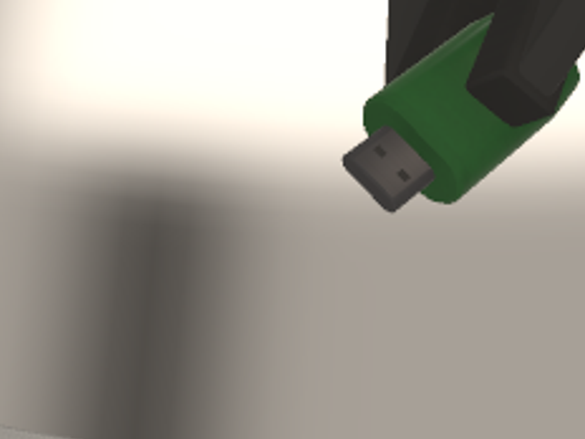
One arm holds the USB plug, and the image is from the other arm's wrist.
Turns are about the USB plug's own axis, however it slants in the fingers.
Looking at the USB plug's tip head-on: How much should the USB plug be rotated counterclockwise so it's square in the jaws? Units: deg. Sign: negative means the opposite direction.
-22.0
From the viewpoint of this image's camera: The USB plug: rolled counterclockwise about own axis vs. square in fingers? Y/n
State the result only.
Yes
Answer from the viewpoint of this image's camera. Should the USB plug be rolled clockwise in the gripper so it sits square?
Yes
